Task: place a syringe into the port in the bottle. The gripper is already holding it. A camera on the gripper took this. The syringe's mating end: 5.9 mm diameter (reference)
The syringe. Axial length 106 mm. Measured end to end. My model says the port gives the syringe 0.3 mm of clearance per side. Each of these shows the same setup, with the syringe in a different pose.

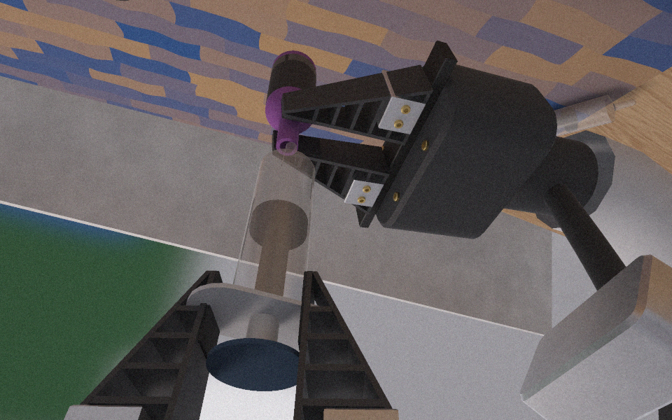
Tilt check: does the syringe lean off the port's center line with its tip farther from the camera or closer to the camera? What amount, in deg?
0 deg
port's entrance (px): (287, 147)

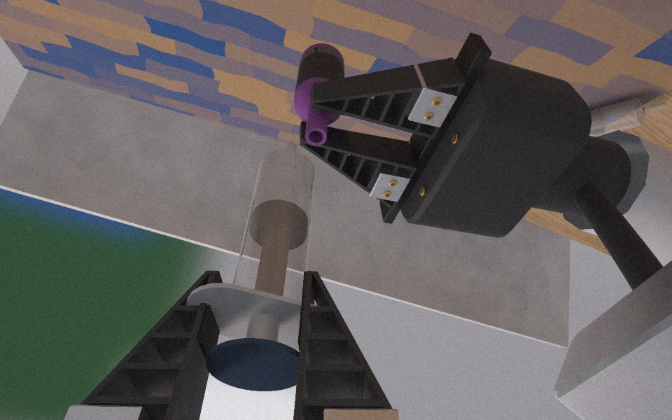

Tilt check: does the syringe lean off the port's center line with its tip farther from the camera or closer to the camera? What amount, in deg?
0 deg
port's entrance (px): (315, 136)
